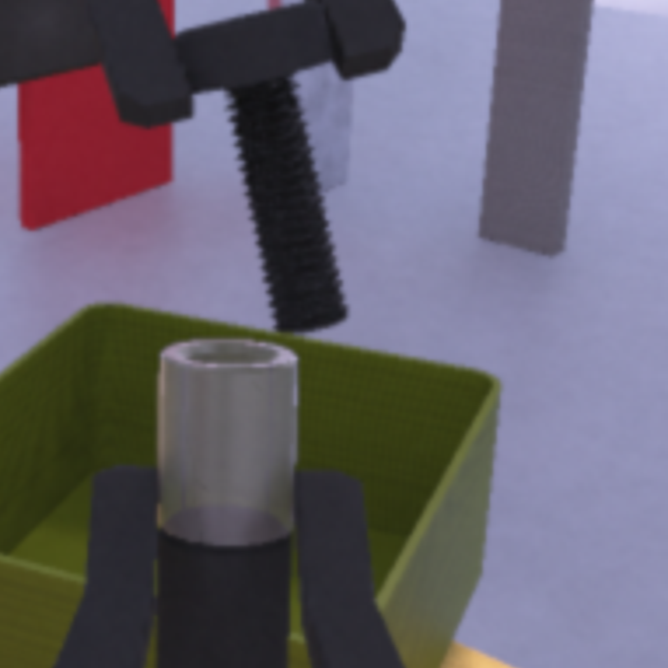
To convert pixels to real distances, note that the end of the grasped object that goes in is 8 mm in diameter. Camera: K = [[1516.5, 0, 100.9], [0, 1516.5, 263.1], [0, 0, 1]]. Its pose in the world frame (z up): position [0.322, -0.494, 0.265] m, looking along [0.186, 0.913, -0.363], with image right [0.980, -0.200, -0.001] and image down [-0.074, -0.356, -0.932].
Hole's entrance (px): (228, 353)
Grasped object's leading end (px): (311, 323)
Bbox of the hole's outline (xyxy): [185, 344, 273, 363]
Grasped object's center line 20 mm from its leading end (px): (270, 132)
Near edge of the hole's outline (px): (227, 363)
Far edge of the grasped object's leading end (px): (310, 315)
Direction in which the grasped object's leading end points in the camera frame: [0.23, 0.96, 0.15]
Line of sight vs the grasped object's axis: 77 deg
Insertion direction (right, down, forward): [-0.01, 0.99, 0.16]
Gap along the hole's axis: 4.9 mm
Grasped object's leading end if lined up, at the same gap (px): (229, 308)
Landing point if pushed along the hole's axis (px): (310, 371)
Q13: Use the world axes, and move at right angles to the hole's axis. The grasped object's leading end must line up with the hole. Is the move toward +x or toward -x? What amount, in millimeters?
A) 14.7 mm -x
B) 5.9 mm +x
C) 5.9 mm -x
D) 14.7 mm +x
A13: C
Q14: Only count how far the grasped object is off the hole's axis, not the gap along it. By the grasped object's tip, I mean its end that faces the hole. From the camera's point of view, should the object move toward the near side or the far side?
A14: Toward the far side.
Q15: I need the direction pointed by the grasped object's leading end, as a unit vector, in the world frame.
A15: [0.18, -0.25, -0.95]
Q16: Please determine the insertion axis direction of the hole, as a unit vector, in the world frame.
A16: [-0.05, -0.21, -0.98]
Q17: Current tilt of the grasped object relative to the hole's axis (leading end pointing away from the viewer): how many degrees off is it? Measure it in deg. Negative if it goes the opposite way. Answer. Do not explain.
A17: 2
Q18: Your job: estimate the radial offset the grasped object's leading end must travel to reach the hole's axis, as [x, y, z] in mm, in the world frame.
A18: [-5.9, 9.3, -1.6]
